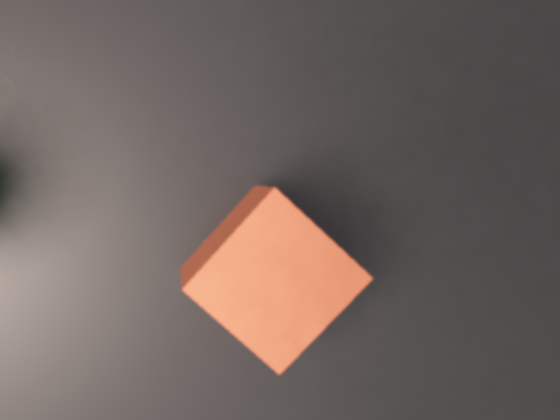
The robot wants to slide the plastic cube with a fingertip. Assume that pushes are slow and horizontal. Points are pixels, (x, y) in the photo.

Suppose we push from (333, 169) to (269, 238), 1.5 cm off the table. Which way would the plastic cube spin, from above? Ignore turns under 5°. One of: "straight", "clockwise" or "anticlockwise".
anticlockwise
